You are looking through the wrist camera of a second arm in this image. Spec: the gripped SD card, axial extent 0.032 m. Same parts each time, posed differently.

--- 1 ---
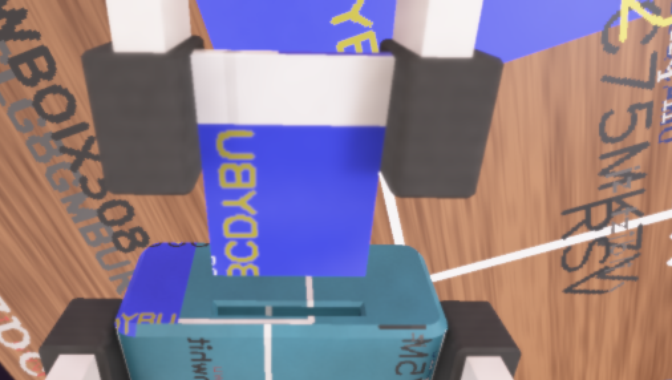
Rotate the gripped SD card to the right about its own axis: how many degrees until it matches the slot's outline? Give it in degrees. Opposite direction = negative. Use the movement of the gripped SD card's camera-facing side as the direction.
0

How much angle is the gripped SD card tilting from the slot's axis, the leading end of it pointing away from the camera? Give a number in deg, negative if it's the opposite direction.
0

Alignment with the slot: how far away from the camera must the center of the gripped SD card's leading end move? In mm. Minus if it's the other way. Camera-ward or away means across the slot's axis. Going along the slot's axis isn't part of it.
0.0
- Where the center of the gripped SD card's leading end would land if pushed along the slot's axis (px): (288, 308)
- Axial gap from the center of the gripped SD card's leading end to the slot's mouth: 7.4 mm

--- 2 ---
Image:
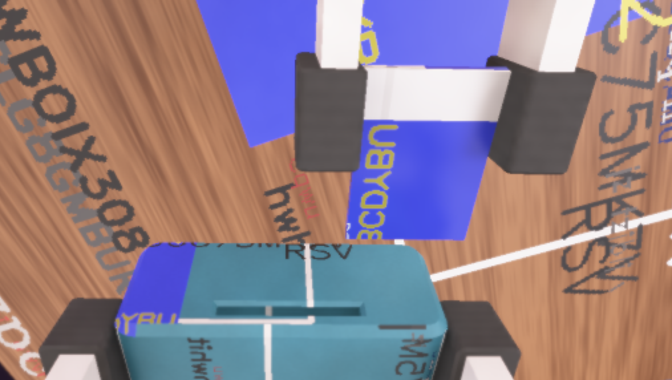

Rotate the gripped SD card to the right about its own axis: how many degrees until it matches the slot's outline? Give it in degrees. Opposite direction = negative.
0

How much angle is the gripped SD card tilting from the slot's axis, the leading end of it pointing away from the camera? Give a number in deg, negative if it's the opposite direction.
0

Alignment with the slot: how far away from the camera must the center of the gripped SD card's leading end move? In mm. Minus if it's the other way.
-26.1
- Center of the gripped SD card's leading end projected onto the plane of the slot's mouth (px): (404, 238)
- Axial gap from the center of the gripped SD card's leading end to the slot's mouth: 0.1 mm

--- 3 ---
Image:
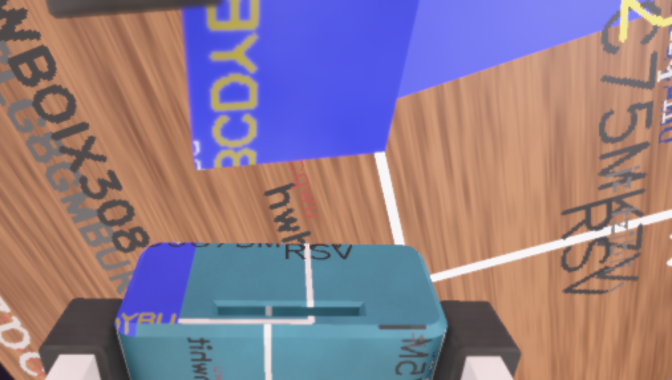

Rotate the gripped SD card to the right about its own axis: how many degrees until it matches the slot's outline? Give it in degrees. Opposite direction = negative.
-16

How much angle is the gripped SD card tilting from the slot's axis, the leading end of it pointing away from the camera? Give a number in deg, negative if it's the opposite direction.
+8

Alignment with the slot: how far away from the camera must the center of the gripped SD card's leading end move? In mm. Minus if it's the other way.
+5.7
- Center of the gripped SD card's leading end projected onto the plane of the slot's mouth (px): (288, 331)
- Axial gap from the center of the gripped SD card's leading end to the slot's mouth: 29.0 mm

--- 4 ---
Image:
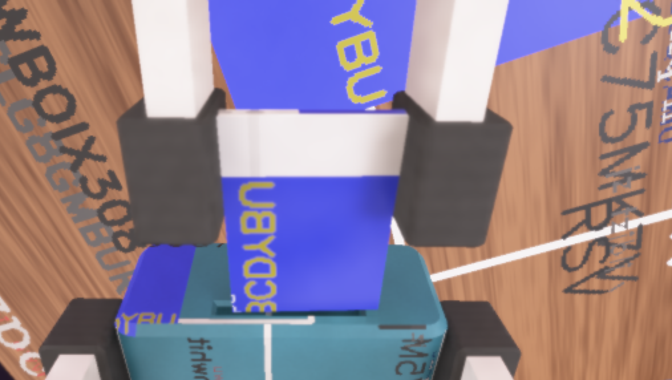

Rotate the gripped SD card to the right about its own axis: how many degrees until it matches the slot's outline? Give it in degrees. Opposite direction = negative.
-2

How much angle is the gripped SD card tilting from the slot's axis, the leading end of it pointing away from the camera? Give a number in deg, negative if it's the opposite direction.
0

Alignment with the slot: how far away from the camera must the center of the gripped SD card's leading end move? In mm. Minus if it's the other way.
+0.7
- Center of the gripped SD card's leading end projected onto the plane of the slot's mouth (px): (305, 311)
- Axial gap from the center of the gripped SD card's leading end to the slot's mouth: 0.9 mm
